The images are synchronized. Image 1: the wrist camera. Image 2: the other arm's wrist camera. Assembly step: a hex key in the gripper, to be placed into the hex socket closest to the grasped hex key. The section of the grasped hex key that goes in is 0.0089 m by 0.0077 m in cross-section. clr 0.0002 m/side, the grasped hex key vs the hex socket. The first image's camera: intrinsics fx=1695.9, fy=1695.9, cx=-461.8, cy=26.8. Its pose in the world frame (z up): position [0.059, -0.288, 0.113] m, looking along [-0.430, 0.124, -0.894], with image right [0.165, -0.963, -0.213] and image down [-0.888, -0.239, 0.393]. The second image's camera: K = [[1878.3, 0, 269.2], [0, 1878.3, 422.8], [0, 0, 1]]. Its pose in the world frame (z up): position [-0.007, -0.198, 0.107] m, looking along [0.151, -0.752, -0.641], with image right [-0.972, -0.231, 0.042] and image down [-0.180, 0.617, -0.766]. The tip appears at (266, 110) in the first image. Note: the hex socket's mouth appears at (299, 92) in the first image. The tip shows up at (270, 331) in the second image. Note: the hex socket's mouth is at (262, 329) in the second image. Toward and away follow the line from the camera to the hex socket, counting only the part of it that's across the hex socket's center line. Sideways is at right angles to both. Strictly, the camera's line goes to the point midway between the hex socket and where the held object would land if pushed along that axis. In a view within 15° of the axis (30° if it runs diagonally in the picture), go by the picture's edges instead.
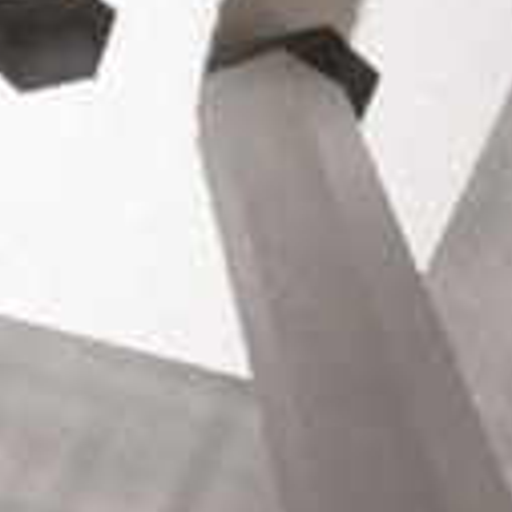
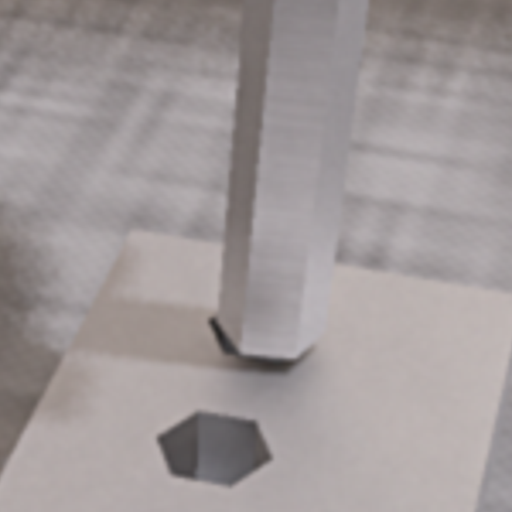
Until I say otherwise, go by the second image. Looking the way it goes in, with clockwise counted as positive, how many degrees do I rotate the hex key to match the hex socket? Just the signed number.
+9.9
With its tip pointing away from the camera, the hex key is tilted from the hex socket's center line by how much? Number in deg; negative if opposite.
0.7
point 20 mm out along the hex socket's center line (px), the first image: (374, 262)
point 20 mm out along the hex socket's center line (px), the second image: (272, 120)
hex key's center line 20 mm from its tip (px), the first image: (327, 299)
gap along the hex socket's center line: 1.4 mm
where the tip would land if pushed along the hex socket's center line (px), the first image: (262, 100)
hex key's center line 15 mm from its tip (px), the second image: (287, 177)
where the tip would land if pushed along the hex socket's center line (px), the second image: (269, 345)
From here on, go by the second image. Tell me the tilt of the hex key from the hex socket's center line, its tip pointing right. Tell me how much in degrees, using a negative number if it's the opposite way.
-2.5
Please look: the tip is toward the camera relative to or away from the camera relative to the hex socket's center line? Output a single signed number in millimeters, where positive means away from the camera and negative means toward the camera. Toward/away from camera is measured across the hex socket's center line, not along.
-2.0
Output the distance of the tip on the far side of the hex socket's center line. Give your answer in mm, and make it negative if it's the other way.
-2.0
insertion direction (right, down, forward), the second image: [-0.04, 0.77, 0.64]
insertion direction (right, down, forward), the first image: [0.21, -0.39, 0.89]
